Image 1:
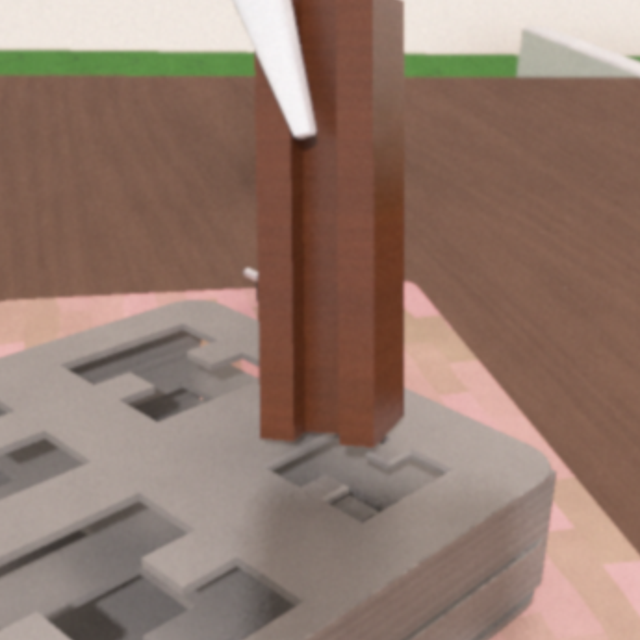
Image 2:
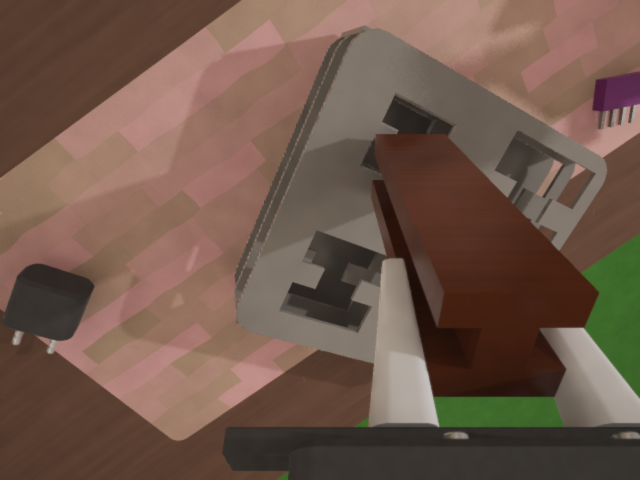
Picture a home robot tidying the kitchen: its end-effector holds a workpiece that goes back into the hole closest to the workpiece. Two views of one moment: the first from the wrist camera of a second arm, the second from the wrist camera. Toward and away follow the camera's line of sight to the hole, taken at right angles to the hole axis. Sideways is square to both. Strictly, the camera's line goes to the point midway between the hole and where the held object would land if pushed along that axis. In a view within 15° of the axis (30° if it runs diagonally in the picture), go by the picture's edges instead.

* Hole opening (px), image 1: (357, 467)
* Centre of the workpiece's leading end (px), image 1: (334, 427)
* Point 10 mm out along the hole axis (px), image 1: (359, 437)
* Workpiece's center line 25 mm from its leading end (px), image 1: (334, 344)
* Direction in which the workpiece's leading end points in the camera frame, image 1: [0.00, 0.99, 0.11]
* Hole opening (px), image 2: (408, 145)
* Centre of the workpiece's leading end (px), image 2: (406, 167)
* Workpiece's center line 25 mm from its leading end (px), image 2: (416, 186)
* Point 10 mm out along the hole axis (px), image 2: (416, 149)
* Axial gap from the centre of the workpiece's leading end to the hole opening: 9.2 mm
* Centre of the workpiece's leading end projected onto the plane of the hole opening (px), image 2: (399, 163)
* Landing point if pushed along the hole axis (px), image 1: (333, 454)
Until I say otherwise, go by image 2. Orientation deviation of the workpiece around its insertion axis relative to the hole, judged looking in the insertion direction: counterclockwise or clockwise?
counterclockwise
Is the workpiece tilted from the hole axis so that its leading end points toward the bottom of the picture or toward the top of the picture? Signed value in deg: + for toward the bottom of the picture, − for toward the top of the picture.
-12
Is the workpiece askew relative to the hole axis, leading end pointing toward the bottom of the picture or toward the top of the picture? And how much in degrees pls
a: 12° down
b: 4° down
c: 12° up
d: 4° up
c
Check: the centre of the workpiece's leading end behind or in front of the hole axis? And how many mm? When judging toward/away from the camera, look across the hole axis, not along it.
In front, 0.1 mm
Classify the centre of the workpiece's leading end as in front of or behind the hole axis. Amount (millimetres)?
In front, 0.1 mm
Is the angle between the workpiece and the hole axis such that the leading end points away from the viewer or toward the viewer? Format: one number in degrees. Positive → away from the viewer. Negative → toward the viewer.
8
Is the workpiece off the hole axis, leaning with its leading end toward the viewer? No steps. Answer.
No
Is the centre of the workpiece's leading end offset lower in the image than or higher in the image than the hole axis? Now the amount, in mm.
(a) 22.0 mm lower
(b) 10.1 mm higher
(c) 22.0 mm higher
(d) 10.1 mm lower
d
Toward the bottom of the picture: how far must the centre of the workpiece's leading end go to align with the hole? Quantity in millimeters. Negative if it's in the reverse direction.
-10.1
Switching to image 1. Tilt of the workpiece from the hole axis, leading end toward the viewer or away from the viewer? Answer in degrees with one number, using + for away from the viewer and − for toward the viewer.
-13
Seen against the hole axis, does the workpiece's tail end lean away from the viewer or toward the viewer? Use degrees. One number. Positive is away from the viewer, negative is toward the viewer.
13
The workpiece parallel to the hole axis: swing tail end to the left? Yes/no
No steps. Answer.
No
